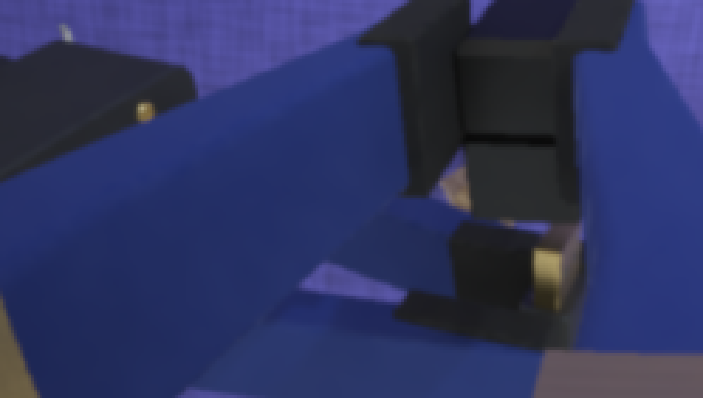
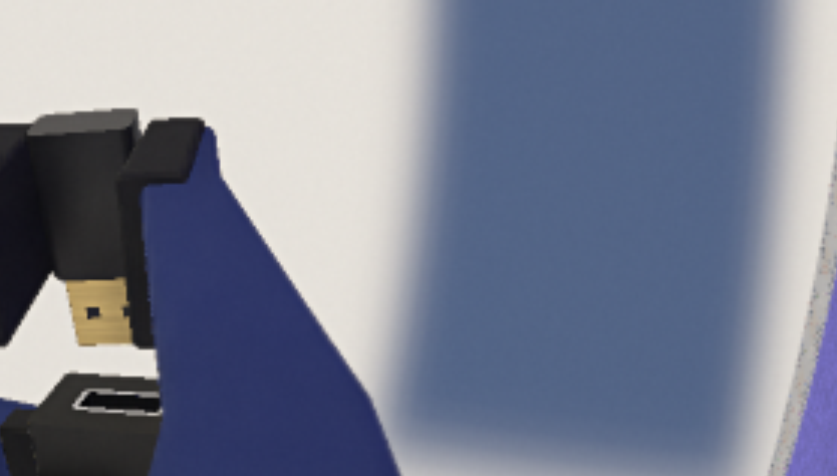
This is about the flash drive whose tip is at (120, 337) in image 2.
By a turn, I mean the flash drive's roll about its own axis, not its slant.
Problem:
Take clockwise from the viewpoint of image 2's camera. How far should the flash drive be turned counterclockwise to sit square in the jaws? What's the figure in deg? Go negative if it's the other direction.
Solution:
0
